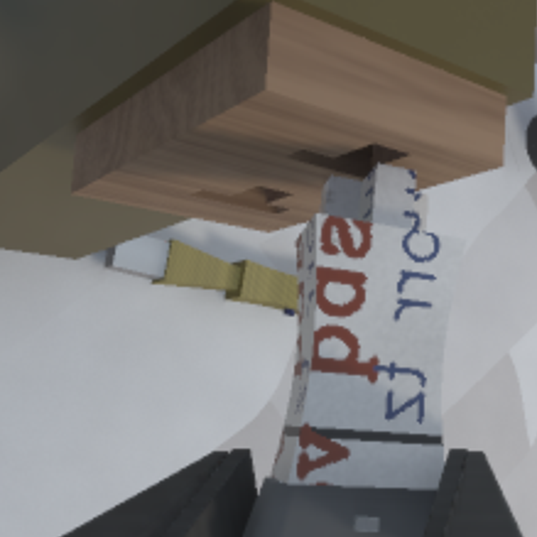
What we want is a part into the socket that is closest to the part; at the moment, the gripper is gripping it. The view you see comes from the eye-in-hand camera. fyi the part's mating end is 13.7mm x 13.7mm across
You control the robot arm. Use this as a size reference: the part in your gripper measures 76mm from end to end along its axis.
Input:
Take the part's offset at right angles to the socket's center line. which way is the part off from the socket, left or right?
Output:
right

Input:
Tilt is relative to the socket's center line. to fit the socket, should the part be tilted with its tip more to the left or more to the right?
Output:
left

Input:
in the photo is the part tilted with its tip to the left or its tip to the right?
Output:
right

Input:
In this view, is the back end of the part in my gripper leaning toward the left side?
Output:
Yes
